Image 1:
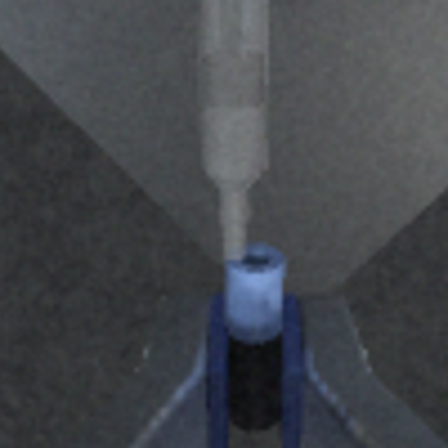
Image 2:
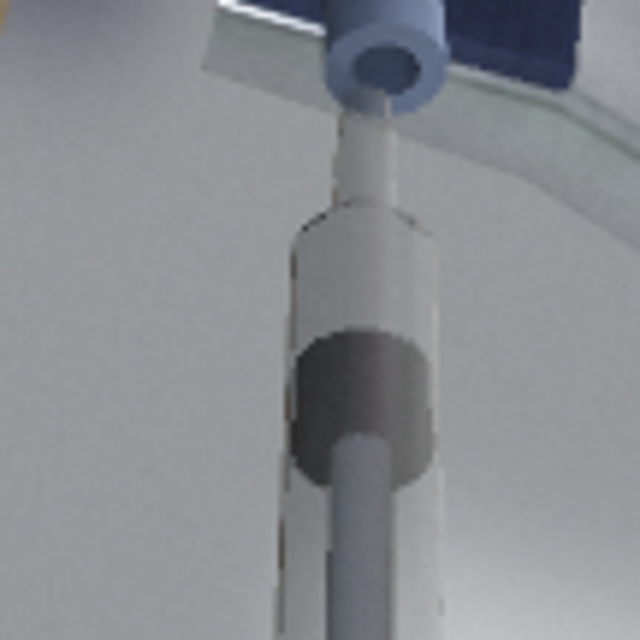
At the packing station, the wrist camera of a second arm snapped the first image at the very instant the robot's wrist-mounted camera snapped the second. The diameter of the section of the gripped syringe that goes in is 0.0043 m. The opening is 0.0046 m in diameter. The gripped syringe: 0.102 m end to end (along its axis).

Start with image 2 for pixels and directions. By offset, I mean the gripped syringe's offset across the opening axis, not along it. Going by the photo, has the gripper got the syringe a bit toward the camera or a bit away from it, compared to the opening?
A bit away from the camera, 2.7 mm.

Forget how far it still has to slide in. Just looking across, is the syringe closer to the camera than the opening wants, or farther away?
farther away

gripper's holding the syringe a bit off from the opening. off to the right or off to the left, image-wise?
to the left

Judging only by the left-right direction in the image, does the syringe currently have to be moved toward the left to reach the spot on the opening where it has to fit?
No

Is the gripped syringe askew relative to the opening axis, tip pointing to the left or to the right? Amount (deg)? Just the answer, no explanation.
right, 2°

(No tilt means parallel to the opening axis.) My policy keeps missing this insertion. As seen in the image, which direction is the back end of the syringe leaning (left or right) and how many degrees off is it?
Left, 2 degrees
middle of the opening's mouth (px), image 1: [255, 258]
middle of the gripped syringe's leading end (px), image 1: [234, 255]
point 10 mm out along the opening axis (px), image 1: [255, 195]
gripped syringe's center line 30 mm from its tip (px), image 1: [233, 53]
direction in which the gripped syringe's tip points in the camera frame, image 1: [-0.01, 0.86, 0.50]
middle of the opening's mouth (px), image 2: [385, 71]
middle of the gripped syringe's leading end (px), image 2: [365, 104]
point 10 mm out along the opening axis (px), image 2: [390, 179]
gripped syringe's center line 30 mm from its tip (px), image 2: [361, 459]
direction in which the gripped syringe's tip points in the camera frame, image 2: [0.03, -0.77, 0.63]
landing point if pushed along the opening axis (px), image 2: [365, 103]
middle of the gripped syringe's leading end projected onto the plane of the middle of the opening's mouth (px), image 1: [234, 256]
